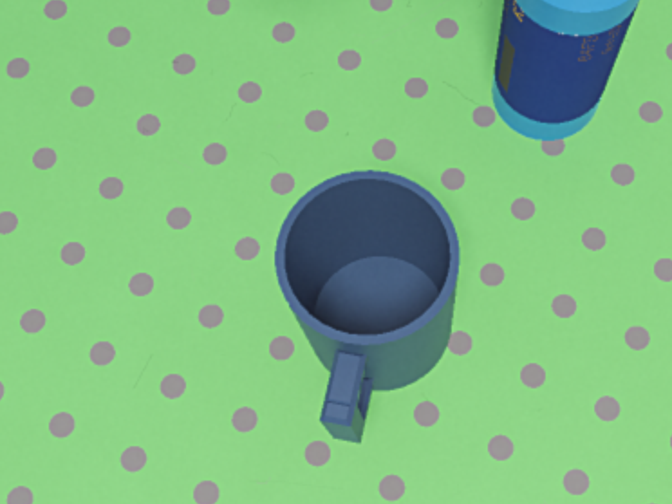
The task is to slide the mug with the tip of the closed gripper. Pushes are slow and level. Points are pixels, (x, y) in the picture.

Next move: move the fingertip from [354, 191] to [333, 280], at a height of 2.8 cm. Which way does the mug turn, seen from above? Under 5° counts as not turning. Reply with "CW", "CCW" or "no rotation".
CCW
